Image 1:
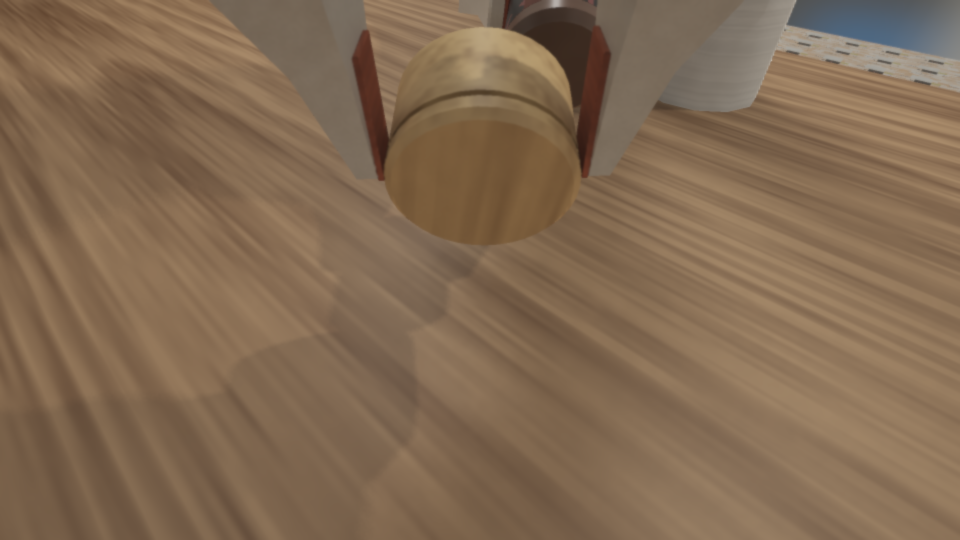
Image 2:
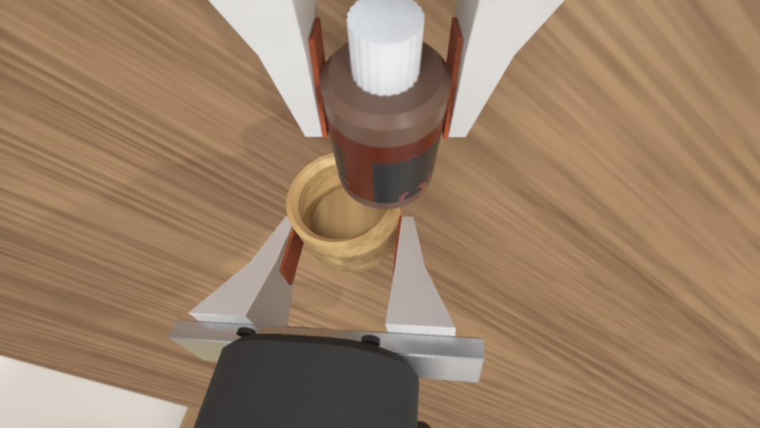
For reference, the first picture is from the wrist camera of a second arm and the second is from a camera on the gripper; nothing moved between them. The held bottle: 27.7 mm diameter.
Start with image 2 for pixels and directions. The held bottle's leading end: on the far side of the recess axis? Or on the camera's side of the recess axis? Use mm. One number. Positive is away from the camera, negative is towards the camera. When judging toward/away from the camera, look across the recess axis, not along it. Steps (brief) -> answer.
Image 2: leading end at (385, 170), recess at (340, 195)
Image 1: leading end at (557, 69), recess at (483, 110)
Let g be the gap along the axis, d the offset away from image 2's camera, and s the offset to the right in image 2
s ≈ 15.8 mm
In image 2 it looks 1.6 mm out along the axis: 0.57 g + 0.81 d - 0.09 s = 1.6
In image 1 it looks 9.5 mm out along the axis: 0.63 g - 0.73 d - 0.26 s = 9.5
Solving: g = 14.3 mm, d = -6.3 mm
Answer: -6.3

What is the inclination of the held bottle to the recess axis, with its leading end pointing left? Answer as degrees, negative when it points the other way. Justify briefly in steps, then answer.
Leading end at (385, 170)
30 mm back along its center line: (385, 97)
If it were straight, that would be at (369, 93)
The difference has a component of 13.5 px right
At about 4.41 px/mm, that's 13.5 / 4.41 = 3.1 mm
Its tail end leans asin(3.1 / 30) = 6° that way, so its leading end points left
Answer: +6

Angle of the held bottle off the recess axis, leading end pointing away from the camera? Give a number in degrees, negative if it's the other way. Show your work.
If it were straight, the held bottle would be seen about 37° from end-on
It's seen about 33° from end-on
Its tail end leans 37 - 33 = 4° towards the camera, so its leading end points away from the camera
Answer: +4
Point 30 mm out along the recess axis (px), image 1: (485, 32)
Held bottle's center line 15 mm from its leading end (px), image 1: (560, 30)
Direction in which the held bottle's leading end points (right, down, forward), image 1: [-0.15, 0.86, -0.49]
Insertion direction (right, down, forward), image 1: [-0.02, 0.84, -0.54]
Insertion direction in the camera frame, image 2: [0.13, 0.49, 0.86]
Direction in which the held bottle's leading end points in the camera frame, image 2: [0.01, 0.44, 0.90]
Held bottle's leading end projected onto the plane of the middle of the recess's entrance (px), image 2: (390, 196)
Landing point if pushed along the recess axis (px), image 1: (561, 109)

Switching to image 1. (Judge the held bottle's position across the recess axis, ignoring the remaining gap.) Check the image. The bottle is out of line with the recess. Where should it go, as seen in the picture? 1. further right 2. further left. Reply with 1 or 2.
2

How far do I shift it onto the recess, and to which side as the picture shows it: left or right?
16.9 mm to the left
